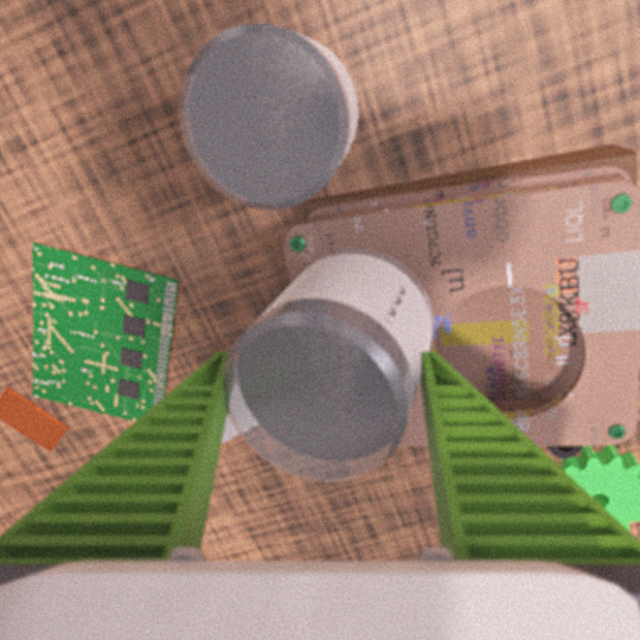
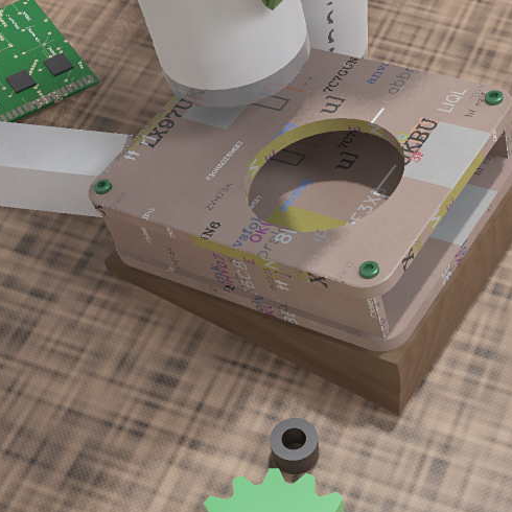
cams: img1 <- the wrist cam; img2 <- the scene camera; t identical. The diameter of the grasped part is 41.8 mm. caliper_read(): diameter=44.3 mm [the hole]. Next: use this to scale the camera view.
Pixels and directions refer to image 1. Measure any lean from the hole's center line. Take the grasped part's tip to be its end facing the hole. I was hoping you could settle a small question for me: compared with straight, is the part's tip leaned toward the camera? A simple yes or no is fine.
No
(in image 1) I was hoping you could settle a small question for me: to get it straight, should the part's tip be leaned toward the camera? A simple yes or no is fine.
Yes
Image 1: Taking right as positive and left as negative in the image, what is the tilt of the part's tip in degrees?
-2°
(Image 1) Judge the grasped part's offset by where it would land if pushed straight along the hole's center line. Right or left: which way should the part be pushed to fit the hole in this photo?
It should be pushed to the right.
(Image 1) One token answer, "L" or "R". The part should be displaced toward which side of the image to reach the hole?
R
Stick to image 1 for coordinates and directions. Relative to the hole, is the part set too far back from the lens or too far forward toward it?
Too far forward toward the lens, 3 mm.
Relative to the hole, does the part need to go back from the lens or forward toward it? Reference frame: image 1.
Back from the lens, 3 mm.
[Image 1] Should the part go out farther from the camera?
Yes
